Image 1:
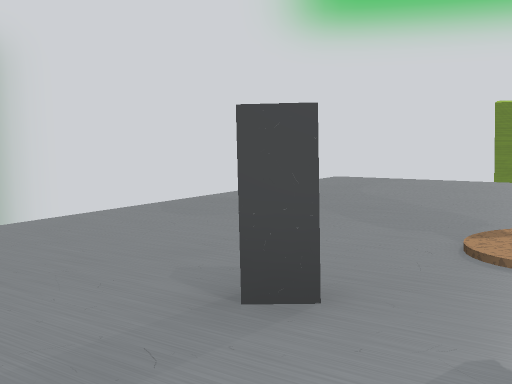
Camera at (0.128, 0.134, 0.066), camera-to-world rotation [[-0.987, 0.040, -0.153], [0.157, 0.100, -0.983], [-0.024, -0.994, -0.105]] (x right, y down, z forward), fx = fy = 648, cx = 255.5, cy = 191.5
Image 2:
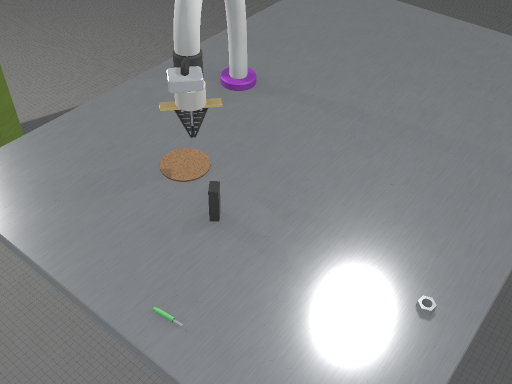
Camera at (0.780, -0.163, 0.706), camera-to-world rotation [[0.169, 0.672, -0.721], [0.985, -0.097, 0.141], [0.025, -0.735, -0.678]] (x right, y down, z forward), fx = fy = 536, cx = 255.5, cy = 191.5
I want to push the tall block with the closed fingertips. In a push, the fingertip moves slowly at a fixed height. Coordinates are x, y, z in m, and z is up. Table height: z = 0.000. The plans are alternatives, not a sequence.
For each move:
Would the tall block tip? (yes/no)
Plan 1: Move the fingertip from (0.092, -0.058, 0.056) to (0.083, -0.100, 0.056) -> yes
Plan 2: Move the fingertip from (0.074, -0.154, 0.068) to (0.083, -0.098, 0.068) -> yes
